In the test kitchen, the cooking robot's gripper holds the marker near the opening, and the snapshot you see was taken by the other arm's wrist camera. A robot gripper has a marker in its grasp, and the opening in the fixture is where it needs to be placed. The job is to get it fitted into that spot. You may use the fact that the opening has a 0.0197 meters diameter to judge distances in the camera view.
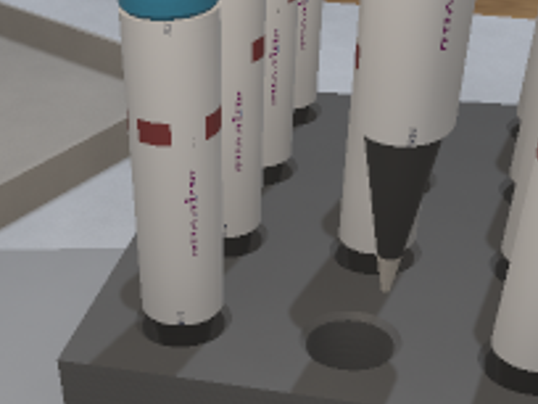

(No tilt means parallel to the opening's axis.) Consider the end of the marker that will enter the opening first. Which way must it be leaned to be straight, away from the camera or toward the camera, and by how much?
Toward the camera, 6°
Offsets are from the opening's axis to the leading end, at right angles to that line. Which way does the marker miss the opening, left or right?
right
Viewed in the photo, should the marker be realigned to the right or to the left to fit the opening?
Left
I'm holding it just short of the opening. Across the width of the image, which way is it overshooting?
To the right.
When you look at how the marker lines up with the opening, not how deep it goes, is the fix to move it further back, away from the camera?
No
